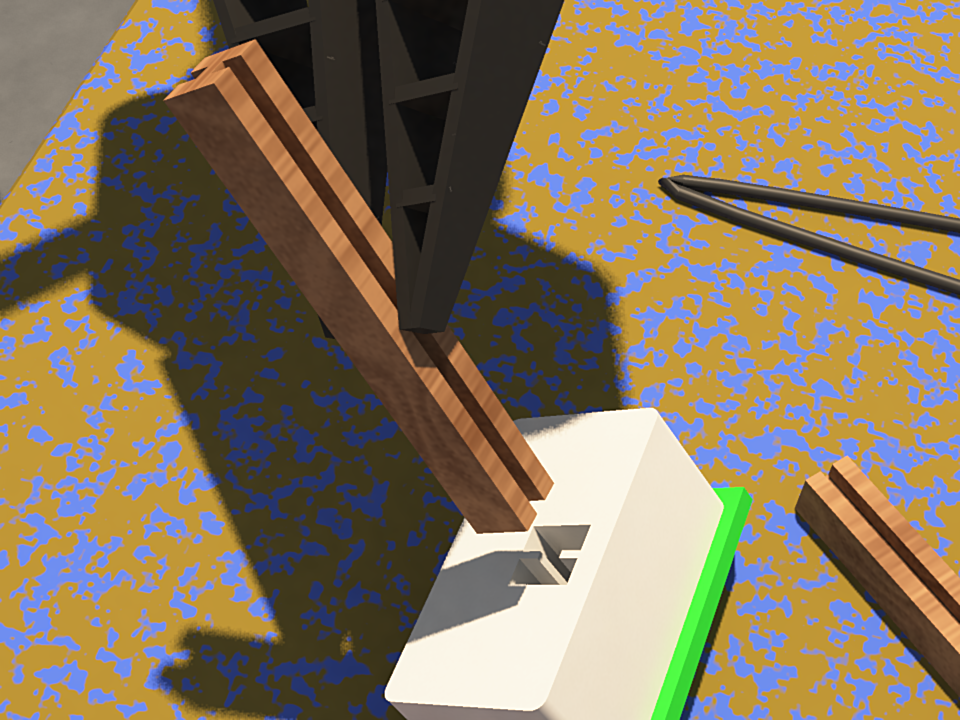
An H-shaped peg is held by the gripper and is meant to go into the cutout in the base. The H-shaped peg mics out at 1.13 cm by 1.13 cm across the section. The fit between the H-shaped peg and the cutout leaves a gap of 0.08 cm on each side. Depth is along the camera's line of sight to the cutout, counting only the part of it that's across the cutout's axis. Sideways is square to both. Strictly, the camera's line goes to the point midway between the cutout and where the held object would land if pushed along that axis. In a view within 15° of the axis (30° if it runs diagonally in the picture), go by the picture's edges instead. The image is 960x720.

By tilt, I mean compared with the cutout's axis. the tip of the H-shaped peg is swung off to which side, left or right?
left
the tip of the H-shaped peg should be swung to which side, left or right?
right
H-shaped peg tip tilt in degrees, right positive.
-4.2
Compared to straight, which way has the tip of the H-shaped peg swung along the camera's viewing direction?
Toward the camera
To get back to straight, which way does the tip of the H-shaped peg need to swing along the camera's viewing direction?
Away from the camera
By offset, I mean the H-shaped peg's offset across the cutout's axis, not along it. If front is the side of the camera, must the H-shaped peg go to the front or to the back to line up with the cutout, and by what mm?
To the back, 0.6 mm.
